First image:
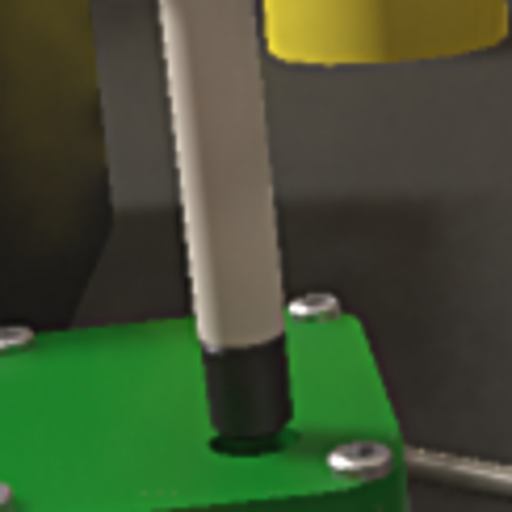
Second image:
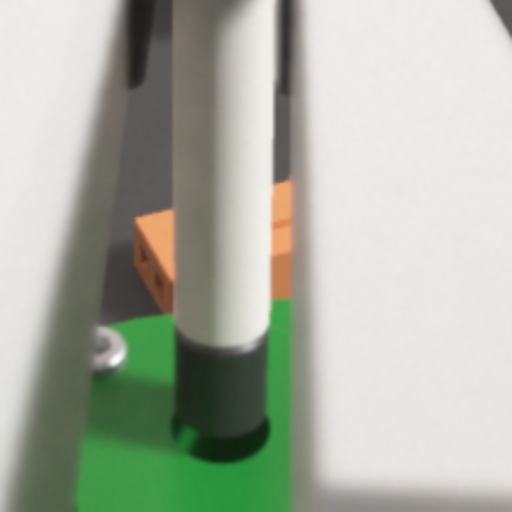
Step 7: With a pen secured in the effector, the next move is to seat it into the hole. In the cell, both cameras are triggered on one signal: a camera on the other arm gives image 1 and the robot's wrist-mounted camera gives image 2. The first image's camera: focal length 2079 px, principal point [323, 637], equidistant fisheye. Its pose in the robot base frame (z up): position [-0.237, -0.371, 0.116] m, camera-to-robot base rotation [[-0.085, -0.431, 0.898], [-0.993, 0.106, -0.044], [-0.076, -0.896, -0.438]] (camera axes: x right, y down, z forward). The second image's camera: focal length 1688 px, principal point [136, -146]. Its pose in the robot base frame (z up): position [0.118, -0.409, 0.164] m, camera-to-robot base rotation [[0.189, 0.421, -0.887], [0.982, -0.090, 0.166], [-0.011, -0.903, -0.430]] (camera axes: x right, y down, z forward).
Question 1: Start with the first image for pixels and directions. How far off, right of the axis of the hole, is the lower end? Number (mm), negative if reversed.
0.0
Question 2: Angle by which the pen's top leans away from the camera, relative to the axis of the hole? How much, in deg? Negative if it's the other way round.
-5
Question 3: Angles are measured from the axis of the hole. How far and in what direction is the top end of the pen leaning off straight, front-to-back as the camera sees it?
5° toward the camera
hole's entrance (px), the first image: [254, 440]
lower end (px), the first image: [252, 426]
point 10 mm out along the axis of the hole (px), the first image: [246, 358]
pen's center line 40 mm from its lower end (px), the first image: [216, 90]
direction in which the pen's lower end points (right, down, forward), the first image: [0.08, 0.86, 0.51]
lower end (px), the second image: [220, 413]
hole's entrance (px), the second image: [220, 426]
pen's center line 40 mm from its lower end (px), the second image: [223, 73]
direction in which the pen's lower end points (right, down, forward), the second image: [0.01, 0.94, 0.35]
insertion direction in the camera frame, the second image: [0.01, 0.90, 0.43]
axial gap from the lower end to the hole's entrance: 1.8 mm
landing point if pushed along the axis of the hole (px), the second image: [220, 426]
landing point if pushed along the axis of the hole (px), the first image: [254, 440]
